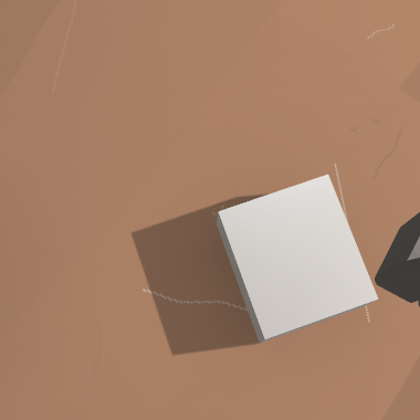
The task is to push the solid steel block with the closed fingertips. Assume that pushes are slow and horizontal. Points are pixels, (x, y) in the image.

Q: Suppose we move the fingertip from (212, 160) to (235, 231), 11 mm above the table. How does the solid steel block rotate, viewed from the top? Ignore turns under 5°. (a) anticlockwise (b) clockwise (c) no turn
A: a
